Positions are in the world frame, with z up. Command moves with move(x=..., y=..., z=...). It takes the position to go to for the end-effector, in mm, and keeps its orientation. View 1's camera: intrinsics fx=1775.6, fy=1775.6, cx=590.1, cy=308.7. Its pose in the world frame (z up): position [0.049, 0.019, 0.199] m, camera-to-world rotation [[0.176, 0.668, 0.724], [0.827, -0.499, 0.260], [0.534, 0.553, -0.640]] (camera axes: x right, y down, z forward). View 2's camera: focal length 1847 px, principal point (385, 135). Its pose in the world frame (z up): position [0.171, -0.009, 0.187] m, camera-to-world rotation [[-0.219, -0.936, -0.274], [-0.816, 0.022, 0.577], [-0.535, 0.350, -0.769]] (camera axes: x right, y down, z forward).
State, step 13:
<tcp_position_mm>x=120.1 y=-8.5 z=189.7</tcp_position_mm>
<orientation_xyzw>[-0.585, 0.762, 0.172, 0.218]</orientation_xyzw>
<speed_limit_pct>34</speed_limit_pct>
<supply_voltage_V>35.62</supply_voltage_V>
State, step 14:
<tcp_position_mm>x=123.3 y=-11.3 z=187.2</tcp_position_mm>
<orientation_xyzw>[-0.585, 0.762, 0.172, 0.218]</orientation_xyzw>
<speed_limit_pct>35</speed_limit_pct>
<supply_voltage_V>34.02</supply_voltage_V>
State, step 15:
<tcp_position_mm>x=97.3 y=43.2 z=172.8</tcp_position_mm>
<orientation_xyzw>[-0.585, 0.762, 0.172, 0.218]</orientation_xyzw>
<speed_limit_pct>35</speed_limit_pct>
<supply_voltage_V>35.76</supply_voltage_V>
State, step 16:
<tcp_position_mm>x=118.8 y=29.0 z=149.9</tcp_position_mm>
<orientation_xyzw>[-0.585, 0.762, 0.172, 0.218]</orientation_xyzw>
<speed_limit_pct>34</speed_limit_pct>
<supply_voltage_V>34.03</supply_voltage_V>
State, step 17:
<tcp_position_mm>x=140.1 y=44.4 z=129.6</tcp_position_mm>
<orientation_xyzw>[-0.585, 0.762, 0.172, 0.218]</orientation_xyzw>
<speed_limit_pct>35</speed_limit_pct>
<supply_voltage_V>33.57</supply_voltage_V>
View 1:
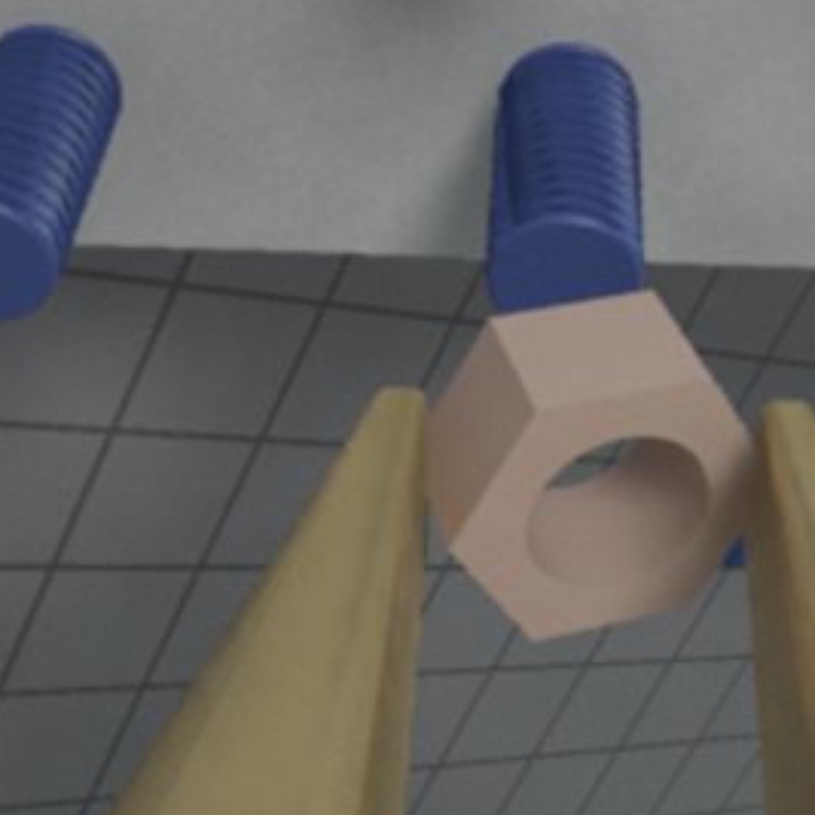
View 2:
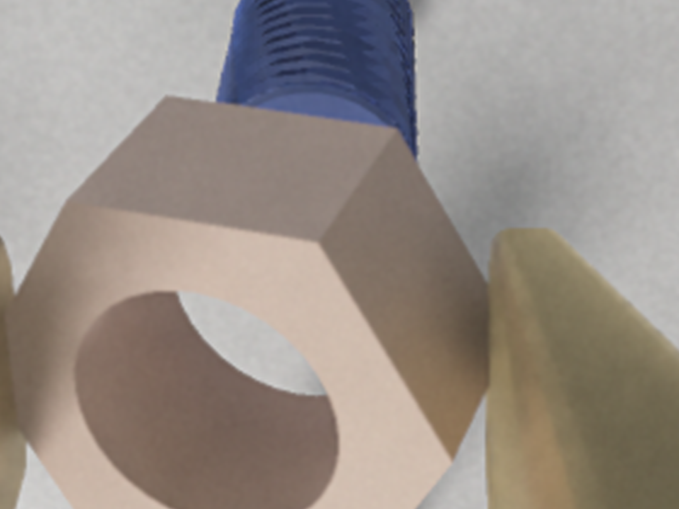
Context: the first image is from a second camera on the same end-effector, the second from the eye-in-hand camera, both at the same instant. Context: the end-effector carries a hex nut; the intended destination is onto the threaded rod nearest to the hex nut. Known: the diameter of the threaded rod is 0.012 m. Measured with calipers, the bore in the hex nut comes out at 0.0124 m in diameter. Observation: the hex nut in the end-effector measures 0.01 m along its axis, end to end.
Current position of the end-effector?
x=140.1 y=44.4 z=129.6
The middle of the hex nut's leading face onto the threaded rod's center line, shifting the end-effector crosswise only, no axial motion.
move(x=139.0, y=44.3, z=129.4)
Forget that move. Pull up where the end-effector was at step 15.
x=97.3 y=43.2 z=172.8
